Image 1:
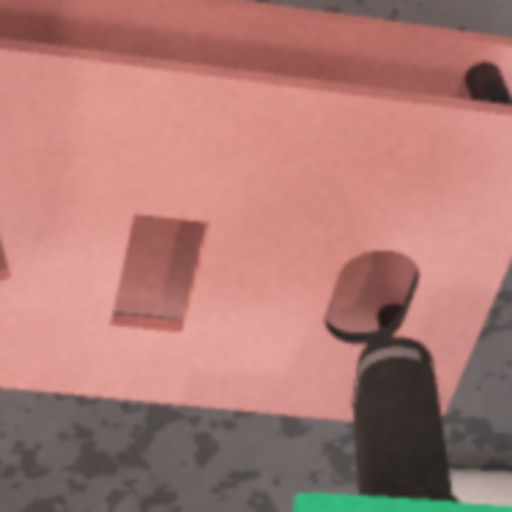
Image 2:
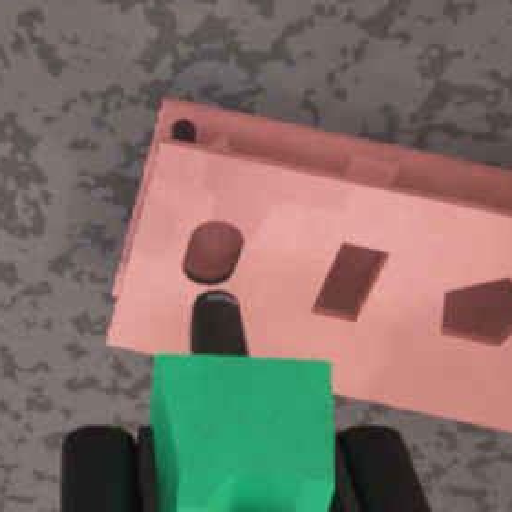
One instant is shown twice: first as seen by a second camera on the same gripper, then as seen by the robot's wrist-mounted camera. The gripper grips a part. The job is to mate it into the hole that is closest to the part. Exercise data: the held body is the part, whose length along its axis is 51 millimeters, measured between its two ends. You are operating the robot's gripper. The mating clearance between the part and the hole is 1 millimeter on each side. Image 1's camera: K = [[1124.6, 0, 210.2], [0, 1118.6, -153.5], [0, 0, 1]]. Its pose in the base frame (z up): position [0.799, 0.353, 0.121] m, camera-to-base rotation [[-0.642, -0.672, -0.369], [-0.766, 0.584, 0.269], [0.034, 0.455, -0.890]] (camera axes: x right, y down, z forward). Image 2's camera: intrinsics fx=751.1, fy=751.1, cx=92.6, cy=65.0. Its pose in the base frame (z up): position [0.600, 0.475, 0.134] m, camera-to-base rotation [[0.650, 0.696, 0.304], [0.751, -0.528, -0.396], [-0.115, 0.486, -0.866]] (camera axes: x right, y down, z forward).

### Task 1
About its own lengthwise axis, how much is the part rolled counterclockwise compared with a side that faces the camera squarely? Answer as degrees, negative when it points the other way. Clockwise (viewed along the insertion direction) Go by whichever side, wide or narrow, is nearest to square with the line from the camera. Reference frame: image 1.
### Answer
-10.2
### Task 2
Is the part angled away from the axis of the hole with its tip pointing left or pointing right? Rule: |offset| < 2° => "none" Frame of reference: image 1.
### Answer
right
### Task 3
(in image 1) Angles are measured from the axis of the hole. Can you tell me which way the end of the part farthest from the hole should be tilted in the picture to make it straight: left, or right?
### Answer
Right
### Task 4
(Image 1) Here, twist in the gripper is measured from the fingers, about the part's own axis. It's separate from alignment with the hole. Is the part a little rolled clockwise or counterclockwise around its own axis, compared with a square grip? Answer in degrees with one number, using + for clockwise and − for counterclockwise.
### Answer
0.3
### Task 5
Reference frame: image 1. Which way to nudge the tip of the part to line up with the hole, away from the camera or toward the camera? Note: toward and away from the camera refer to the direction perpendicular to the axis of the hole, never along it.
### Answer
away
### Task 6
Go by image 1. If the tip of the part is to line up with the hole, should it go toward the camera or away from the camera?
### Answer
away
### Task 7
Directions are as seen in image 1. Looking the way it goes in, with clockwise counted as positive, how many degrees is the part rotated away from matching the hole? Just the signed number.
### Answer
-8.9
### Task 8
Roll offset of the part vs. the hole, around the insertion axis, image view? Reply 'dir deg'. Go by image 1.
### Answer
ccw 8.9
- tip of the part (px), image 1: (391, 377)
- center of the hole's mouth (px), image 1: (371, 298)
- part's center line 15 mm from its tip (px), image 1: (404, 502)
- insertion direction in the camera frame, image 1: [-0.03, -0.46, 0.89]
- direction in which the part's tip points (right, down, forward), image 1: [0.05, -0.49, 0.87]
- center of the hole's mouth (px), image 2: (212, 254)
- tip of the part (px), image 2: (213, 319)
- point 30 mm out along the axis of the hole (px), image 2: (216, 378)
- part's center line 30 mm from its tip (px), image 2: (234, 464)
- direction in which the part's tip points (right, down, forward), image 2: [0.03, -0.45, 0.89]
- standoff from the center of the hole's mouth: 14.3 mm
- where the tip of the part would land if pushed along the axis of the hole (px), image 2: (211, 265)
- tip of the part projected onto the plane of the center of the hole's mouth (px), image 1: (372, 281)
